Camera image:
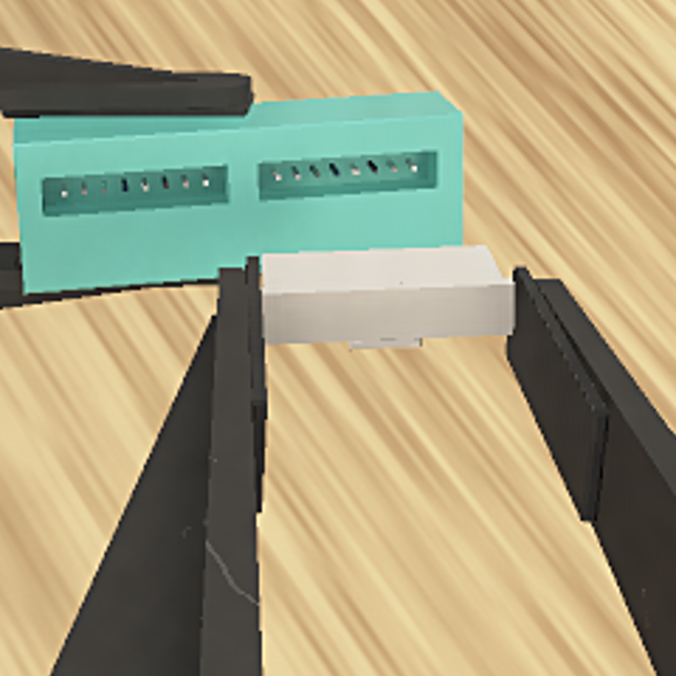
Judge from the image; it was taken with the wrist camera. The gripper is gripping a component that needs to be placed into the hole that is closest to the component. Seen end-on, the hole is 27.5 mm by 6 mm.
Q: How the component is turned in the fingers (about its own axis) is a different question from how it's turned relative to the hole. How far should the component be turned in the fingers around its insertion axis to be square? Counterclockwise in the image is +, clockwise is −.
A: -5°
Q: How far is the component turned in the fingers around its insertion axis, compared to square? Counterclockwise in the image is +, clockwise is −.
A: 5°
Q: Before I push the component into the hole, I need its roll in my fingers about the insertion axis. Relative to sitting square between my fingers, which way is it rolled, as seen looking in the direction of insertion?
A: Counterclockwise
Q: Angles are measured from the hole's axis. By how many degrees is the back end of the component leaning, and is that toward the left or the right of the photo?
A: 7°, toward the left.
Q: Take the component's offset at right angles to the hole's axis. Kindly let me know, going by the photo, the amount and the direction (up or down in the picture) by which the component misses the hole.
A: Up, 1.3 mm
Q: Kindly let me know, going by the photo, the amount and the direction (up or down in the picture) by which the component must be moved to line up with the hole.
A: Down, 1.3 mm
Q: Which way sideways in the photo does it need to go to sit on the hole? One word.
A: right
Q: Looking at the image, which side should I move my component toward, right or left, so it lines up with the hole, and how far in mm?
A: Right, 5.8 mm
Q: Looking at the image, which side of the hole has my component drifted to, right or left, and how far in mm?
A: Left, 5.8 mm
